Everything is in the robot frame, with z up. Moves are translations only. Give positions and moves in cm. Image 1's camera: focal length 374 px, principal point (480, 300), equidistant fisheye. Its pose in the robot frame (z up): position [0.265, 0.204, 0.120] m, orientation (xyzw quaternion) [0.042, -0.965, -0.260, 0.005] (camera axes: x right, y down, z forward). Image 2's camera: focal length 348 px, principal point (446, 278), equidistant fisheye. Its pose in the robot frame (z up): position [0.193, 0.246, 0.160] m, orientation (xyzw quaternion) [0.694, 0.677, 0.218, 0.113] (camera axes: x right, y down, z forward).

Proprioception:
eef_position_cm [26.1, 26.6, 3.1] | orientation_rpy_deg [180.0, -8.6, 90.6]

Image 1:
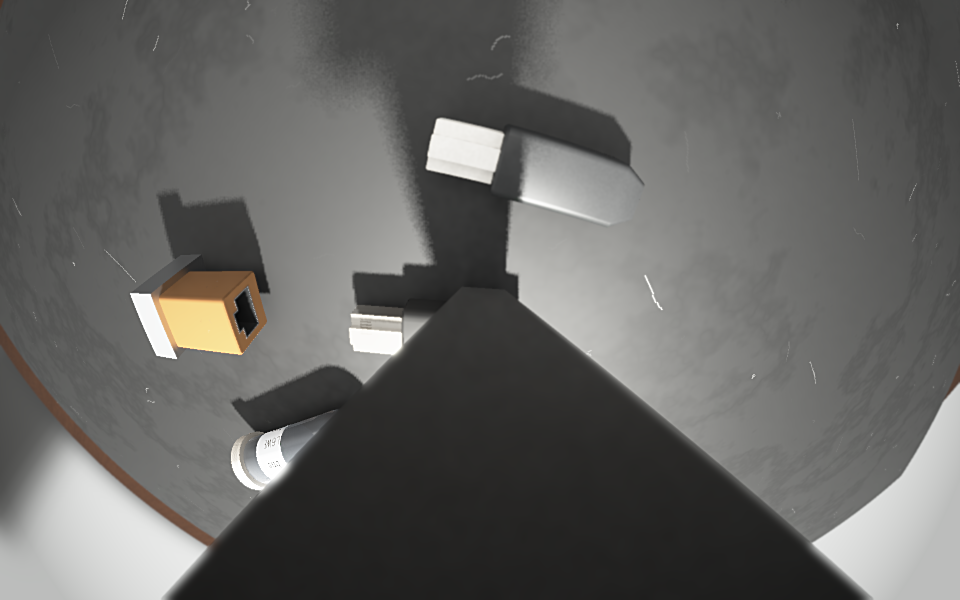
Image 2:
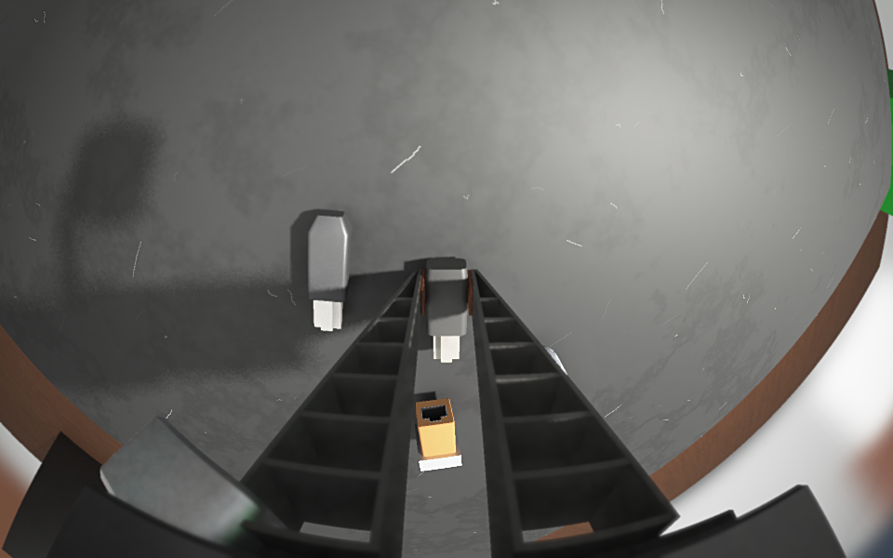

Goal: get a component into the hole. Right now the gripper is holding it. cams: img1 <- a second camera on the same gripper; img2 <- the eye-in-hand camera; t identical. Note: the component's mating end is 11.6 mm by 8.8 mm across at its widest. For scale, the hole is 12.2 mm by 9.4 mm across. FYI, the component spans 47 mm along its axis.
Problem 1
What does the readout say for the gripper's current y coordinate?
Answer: 26.6 cm
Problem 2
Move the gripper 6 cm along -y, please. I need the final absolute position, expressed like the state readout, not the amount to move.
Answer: [26.1, 20.6, 3.1]
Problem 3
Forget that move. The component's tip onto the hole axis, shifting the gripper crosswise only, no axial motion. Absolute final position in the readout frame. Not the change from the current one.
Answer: [26.2, 25.7, 3.9]
